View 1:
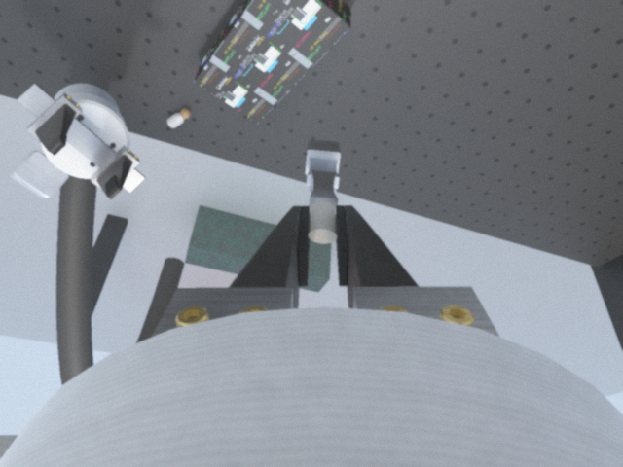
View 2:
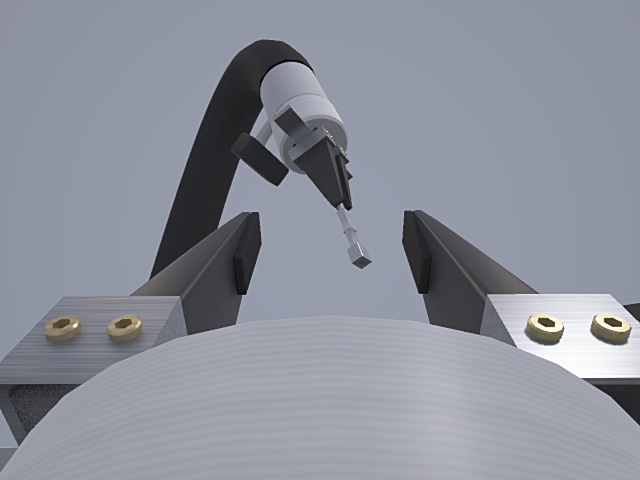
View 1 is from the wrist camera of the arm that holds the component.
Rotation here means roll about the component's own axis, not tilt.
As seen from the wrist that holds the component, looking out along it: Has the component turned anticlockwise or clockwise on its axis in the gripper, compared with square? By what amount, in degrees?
6 deg clockwise
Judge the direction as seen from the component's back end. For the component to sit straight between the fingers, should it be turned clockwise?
no
